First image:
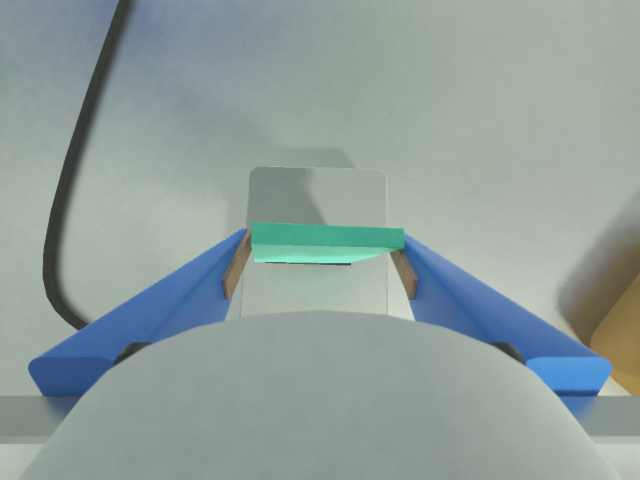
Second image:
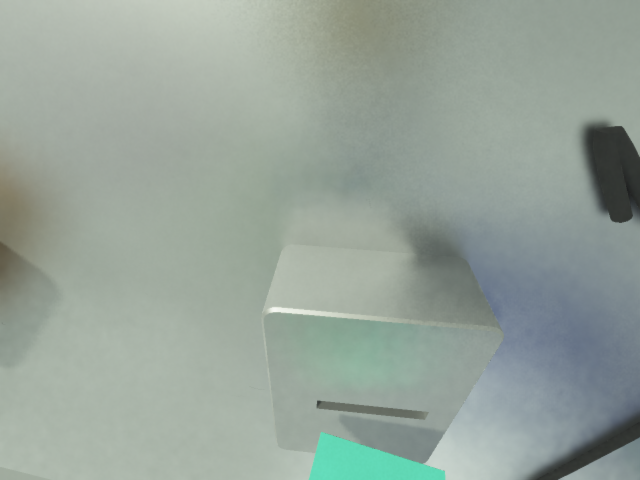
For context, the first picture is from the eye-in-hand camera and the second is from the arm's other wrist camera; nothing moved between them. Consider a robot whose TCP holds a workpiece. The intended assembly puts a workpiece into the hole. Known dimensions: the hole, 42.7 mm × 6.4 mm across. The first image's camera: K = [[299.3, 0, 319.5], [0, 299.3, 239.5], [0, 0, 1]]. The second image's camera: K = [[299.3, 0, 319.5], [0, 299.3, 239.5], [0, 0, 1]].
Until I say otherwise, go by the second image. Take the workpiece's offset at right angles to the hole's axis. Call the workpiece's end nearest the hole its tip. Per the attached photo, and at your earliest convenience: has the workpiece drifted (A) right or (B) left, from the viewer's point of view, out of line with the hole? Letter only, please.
A
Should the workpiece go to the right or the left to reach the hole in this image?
The left
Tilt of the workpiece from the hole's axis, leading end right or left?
Right
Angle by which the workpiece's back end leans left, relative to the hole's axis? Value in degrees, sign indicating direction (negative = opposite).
+11
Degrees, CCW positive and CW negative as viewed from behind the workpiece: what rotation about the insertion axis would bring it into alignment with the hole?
-2°
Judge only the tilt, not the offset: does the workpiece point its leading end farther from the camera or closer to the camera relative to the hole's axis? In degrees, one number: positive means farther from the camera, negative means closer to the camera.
+2
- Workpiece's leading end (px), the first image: [302, 256]
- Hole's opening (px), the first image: [308, 257]
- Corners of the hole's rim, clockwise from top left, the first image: [265, 250], [351, 252], [350, 265], [264, 263]
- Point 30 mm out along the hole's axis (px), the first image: [305, 250]
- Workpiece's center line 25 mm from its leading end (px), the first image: [312, 249]
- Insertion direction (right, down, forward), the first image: [0.00, 0.16, 0.99]
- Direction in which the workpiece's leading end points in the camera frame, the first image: [-0.19, 0.15, 0.97]
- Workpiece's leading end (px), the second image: [379, 453]
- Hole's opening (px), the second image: [371, 410]
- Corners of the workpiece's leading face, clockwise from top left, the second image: [321, 431], [445, 470], [440, 477], [321, 438]
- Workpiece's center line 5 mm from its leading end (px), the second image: [377, 470]
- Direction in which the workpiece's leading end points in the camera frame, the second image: [0.28, -0.55, 0.79]
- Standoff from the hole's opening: 14.7 mm
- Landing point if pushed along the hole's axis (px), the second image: [376, 409]
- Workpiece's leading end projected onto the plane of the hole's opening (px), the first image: [304, 259]
